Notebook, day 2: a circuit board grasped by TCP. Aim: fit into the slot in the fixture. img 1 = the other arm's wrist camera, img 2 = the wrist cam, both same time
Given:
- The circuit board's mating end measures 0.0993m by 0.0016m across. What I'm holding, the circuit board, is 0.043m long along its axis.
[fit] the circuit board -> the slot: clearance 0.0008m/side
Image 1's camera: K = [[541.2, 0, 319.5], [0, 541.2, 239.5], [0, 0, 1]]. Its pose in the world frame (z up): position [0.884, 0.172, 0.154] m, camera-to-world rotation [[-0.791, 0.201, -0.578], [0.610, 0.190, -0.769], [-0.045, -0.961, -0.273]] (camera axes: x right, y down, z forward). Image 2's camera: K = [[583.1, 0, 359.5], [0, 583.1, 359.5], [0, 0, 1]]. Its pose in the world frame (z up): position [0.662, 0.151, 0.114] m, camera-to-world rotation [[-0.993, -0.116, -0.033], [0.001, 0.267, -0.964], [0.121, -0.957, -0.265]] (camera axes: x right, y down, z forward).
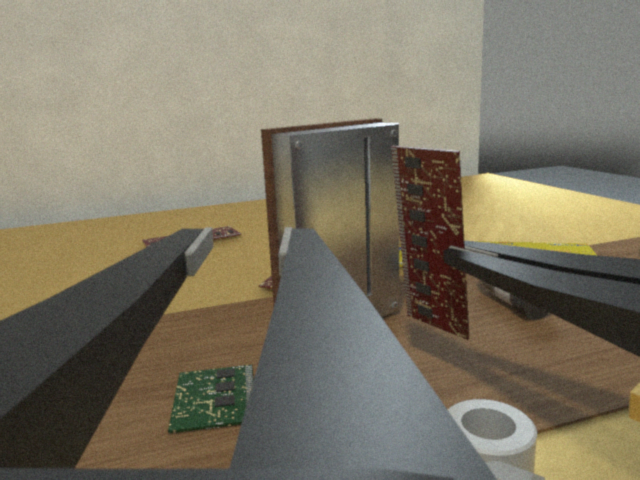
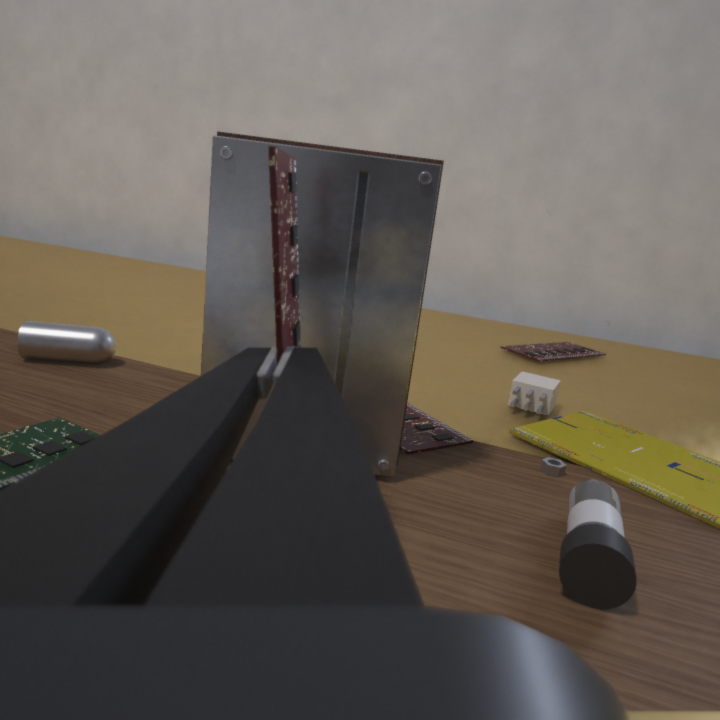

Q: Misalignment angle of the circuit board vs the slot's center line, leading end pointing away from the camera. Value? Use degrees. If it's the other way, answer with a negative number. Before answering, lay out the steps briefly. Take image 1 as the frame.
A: If it were straight, the circuit board would be seen about 48° from end-on
It's seen about 48° from end-on
Its tail end leans 48 - 48 = 0°
Answer: 0

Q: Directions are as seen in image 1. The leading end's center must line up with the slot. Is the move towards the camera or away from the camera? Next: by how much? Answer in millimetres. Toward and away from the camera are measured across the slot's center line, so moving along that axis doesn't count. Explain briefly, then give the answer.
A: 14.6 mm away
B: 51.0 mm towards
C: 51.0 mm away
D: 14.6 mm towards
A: Leading end at (400,235), slot at (368,219)
Gap along the axis ≈ 42.8 mm
Pushed straight in, it lands at (349,222)
Its miss has a component of 17.2 px towards the camera
Scale that way ≈ 1.18 px/mm
Offset = 17.2 / 1.18 = 14.6 mm
Answer: A

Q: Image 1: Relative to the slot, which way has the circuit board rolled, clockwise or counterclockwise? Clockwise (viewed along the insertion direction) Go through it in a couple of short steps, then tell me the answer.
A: Across its leading end, its midline runs from (392,150) to (407,311)
Matched to the slot, that would run from (400,149) to (400,314)
So it's rolled about 7° counterclockwise
Answer: Counterclockwise
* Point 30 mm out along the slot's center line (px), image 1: (403,227)
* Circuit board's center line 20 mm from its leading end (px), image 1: (428,242)
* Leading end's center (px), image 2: (297,323)
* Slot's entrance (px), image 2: (348,307)
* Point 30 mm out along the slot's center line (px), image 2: (346,323)
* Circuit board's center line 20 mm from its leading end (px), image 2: (290,338)
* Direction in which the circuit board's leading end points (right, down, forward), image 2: [0.00, -0.27, 0.96]
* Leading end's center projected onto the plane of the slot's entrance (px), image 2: (309,301)

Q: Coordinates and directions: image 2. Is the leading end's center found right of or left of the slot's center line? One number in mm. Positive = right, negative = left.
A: -15.1

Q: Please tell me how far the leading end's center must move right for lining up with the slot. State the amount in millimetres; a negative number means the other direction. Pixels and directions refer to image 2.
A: 15.1
